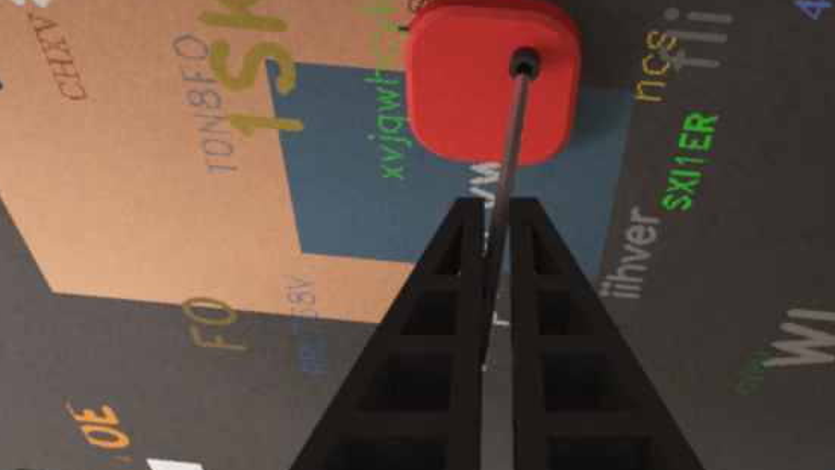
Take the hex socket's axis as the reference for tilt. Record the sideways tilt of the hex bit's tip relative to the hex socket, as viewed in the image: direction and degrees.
Right, 2°

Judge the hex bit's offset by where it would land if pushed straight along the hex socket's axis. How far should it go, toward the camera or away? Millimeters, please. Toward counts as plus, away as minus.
+1.0 mm

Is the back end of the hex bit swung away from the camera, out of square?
Yes
